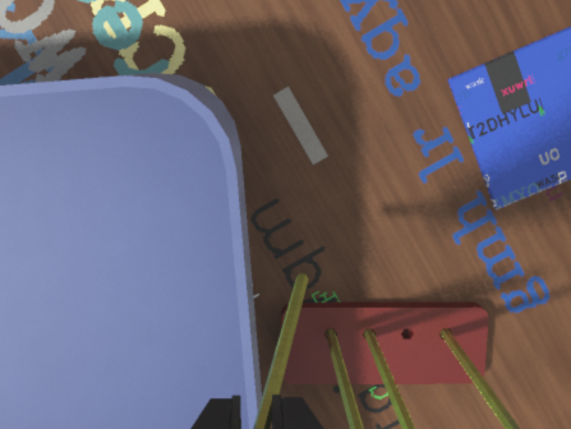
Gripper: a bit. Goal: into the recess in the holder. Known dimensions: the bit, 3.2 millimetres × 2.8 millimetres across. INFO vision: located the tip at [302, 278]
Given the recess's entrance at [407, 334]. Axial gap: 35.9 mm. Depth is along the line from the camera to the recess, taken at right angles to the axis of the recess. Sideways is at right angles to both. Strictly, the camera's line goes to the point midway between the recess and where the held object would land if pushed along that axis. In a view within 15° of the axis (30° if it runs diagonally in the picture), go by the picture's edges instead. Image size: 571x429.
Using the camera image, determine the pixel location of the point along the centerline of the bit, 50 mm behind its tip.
[269, 398]
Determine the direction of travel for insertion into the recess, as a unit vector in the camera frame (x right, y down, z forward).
[-0.01, -0.22, 0.97]
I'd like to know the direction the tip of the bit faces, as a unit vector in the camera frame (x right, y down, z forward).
[0.18, -0.45, 0.88]
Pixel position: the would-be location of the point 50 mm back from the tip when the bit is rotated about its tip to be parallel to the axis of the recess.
[317, 347]
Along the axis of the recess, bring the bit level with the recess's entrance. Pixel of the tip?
[295, 246]
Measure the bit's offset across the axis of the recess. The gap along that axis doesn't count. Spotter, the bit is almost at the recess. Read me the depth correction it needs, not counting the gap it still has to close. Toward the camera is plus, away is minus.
-41 mm
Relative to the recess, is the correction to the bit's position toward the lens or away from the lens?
Away from the lens
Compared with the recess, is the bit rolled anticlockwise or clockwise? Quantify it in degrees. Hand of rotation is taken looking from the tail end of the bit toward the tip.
Hard to tell from this view: probably between 11° clockwise and 21° anticlockwise. I'd look again from closer, or from another side.
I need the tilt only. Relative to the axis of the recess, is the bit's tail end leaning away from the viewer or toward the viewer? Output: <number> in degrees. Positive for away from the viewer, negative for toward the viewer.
8
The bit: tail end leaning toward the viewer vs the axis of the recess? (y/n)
no
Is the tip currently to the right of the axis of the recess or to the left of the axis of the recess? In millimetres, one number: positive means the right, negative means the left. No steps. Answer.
-21
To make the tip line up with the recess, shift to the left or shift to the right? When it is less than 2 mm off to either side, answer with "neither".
right
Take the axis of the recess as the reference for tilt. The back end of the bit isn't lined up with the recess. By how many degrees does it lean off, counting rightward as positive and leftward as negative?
-16°
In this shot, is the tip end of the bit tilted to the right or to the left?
It's tilted to the right.
